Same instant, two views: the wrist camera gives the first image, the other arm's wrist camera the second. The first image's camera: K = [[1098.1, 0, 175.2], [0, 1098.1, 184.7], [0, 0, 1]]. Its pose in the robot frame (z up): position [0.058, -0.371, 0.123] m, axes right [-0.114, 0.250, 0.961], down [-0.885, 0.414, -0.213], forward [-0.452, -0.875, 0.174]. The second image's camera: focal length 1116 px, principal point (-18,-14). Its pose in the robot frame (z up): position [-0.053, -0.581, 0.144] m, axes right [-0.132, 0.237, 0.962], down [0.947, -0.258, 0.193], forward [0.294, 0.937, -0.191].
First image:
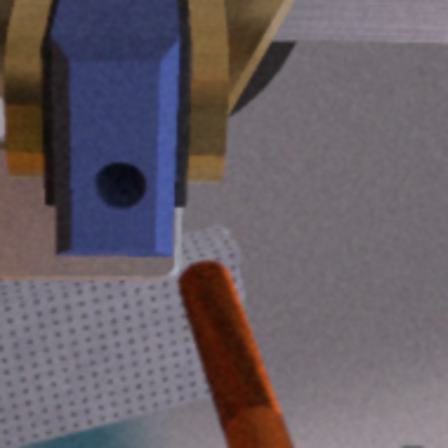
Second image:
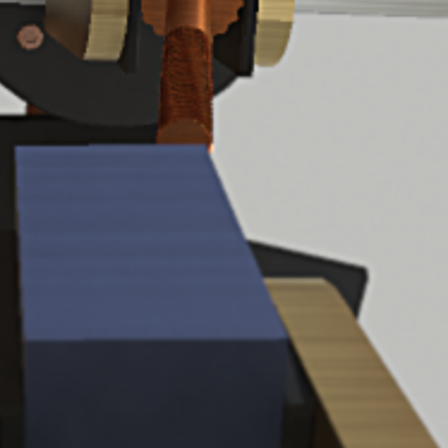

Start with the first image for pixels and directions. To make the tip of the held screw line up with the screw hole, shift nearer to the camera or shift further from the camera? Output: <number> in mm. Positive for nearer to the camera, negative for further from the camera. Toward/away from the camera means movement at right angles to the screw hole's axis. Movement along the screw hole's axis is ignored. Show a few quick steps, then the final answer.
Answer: Leading end at (203,280), screw hole at (120,185)
Gap along the axis ≈ 21.3 mm
Pushed straight in, it lands at (196,190)
Its miss has a component of 6.1 px further from the camera
Scale that way ≈ 7.04 px/mm
Offset = 6.1 / 7.04 = 0.9 mm
So: +0.9
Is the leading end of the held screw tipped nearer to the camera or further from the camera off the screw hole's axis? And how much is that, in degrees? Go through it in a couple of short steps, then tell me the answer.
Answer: Leading end at (203,280)
20 mm back along its center line: (248,410)
If it were straight, that would be at (212,393)
The difference has a component of 20.7 px further from the camera
At about 8.55 px/mm, that's 20.7 / 8.55 = 2.4 mm
Its tail end leans asin(2.4 / 20) = 7° that way, so its leading end points nearer to the camera
So: nearer, 7°
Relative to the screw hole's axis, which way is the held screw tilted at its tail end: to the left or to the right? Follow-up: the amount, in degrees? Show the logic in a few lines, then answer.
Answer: Leading end at (203,280)
20 mm back along its center line: (248,410)
If it were straight, that would be at (212,393)
The difference has a component of 36.1 px to the right
At about 10.64 px/mm, that's 36.1 / 10.64 = 3.4 mm
Its tail end leans asin(3.4 / 20) = 10° that way, so its leading end points to the left
So: right, 10°
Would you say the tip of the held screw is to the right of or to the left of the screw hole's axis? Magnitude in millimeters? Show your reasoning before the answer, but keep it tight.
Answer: Leading end at (203,280), screw hole at (120,185)
Gap along the axis ≈ 21.3 mm
Pushed straight in, it lands at (196,190)
Its miss has a component of 75.9 px to the right
Scale that way ≈ 7.91 px/mm
Offset = 75.9 / 7.91 = 9.6 mm
So: right, 9.6 mm
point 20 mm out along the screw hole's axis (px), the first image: (115,268)
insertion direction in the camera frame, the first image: [-0.02, -0.45, 0.89]
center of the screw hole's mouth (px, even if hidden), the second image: (113,256)
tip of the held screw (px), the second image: (184,144)
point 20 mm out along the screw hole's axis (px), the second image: (93,155)
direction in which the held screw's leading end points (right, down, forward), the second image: [-0.18, 0.40, -0.90]
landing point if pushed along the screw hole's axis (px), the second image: (225,250)
